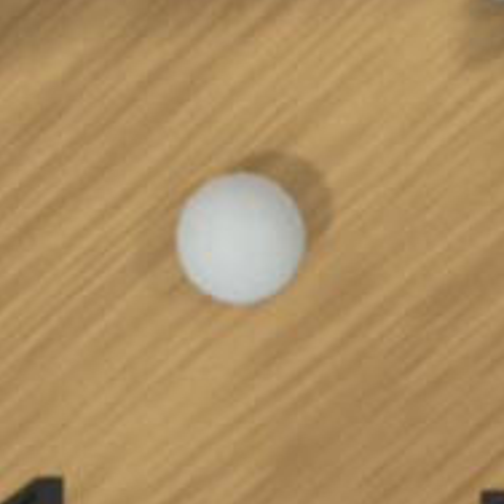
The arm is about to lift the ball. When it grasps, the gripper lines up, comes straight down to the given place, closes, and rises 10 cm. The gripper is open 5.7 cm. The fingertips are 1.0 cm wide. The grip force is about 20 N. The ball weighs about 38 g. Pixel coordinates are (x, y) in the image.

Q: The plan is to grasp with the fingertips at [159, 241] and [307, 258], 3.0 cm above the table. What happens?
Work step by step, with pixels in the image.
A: Way in: clear.
The fingers overlap it by 1.9 cm from their tips.
Width at the pads: 4.7 cm
Once gripped, the pads press on it about 10° from head-on.
Weight: about 38 g
Center of mass: [240, 237], 0.4 cm horizontally from the middle of where it's gripped
The pads can hold that.
Answer: It's held firmly, and lifts cleanly.
